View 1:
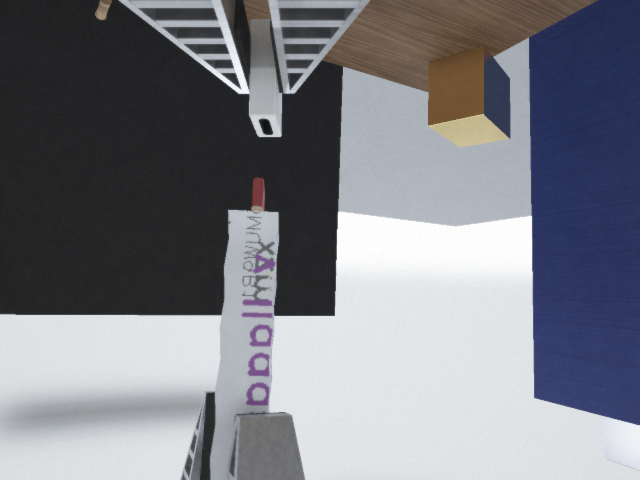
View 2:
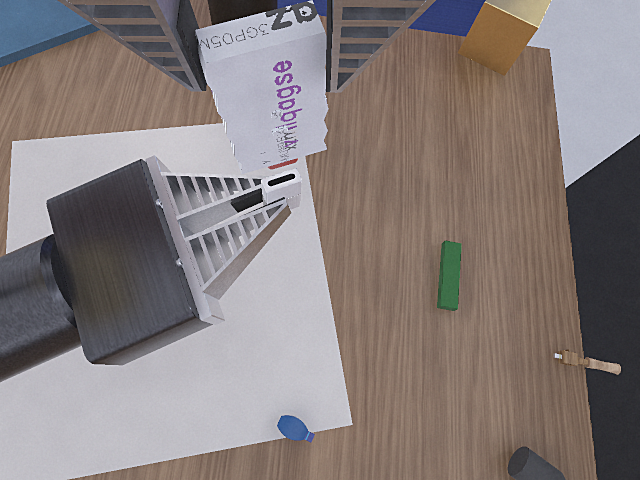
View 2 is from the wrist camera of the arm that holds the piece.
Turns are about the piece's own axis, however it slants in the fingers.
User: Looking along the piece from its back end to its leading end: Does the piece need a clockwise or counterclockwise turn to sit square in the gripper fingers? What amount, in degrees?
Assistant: clockwise, 18.5°
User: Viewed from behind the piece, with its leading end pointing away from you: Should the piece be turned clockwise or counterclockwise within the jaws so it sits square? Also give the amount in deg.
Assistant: clockwise, 18.5°
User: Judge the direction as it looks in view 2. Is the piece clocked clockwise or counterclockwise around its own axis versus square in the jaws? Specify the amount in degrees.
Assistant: counterclockwise, 18.5°
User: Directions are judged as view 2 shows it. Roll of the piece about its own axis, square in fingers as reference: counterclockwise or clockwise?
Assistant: counterclockwise
